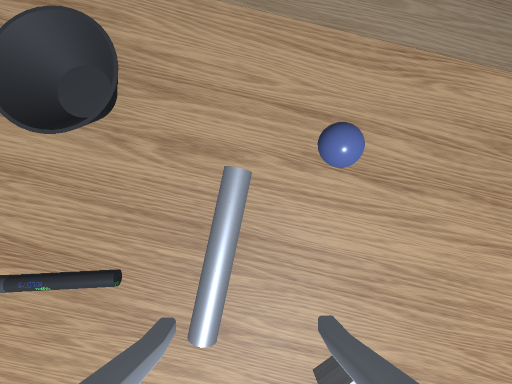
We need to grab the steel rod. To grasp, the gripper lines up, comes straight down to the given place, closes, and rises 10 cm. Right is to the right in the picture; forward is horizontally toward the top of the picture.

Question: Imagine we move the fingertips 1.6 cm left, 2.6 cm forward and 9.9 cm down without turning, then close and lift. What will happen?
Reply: A finger catches its edge, and pushes it aside.

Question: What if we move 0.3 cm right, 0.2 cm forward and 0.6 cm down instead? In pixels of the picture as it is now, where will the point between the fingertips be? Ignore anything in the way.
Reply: (252, 317)

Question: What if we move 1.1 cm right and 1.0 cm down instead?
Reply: (264, 317)

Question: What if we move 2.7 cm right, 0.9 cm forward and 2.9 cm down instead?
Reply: (286, 290)

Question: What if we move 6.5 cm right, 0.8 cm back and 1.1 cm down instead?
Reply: (350, 327)
